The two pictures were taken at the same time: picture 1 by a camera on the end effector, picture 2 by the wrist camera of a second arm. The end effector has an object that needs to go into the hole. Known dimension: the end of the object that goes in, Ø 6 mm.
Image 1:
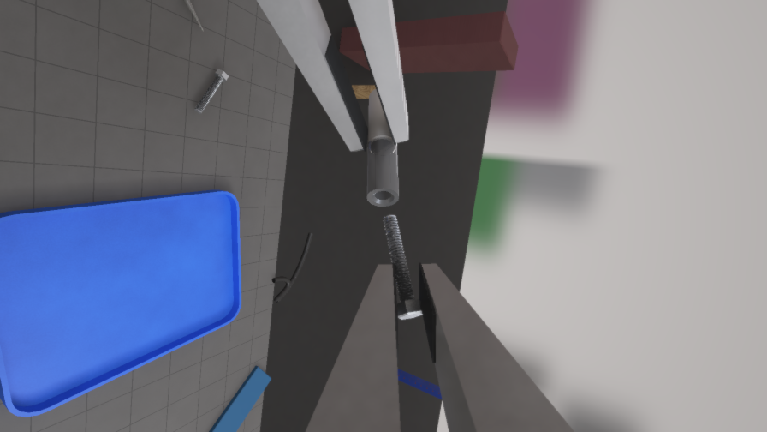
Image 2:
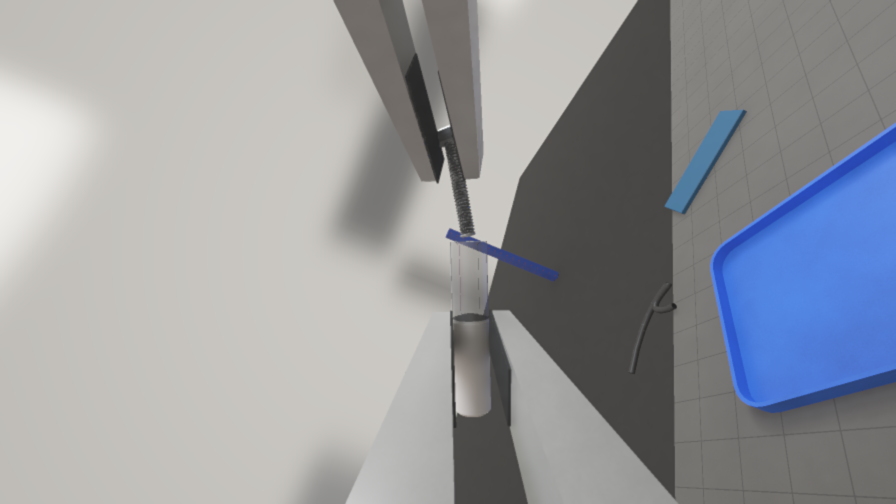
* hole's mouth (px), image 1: (382, 197)
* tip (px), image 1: (389, 217)
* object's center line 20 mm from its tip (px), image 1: (399, 262)
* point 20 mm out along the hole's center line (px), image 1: (383, 243)
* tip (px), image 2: (468, 235)
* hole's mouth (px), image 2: (468, 241)
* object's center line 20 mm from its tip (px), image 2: (458, 183)
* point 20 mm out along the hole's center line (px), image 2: (466, 182)
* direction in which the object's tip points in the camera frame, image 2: [0.17, 0.98, -0.09]
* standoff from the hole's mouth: 1.9 mm
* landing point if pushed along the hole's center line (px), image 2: (468, 240)
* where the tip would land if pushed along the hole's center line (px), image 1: (389, 213)

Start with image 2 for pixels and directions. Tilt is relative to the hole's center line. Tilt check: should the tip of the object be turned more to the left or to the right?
left

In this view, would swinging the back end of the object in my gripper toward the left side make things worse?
Yes

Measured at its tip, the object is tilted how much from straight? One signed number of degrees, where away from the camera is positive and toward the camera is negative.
-7°

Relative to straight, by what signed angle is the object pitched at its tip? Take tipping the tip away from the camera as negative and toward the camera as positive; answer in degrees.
+7°

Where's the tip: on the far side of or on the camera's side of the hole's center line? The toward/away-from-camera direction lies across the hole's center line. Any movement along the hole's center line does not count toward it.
far side

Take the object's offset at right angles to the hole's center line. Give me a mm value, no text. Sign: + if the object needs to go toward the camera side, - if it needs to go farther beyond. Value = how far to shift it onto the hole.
12.3

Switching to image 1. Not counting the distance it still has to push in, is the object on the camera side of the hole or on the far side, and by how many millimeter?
On the far side, 12.1 mm.

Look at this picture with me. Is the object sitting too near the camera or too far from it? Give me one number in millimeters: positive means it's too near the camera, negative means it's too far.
-12.1 mm
